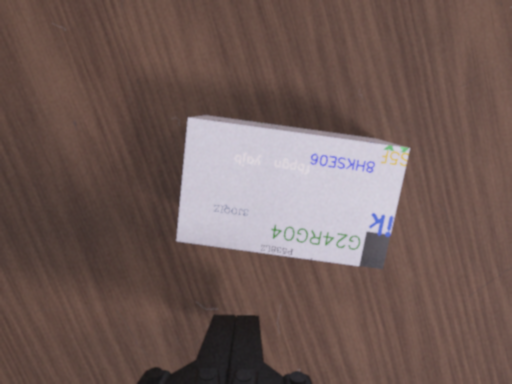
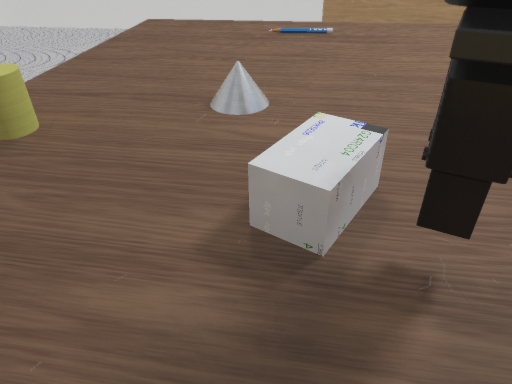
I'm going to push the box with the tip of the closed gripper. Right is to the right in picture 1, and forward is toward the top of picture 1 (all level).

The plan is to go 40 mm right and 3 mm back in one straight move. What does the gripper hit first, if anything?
Nothing
